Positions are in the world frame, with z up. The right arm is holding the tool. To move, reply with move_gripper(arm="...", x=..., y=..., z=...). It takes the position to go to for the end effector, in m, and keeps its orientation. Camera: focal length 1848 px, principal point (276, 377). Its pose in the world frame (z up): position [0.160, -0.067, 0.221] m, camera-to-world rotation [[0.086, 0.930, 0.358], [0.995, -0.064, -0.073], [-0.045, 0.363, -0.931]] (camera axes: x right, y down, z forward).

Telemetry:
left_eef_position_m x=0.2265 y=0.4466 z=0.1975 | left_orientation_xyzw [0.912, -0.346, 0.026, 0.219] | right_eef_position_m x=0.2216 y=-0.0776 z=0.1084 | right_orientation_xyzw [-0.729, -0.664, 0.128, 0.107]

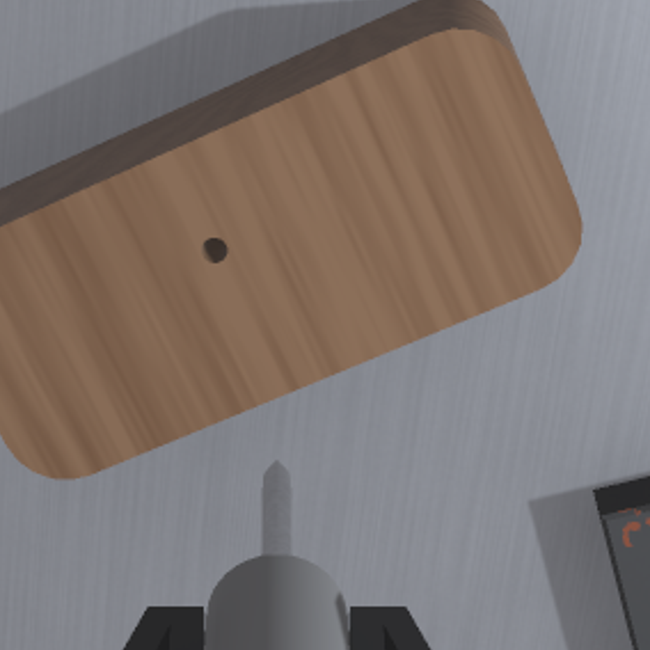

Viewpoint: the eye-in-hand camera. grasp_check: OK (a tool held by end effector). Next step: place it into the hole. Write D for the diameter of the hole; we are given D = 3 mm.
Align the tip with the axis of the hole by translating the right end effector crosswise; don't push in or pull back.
move_gripper(arm="right", x=0.2192, y=-0.0869, z=0.1084)
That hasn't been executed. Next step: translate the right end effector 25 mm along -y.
move_gripper(arm="right", x=0.2216, y=-0.1026, z=0.1084)
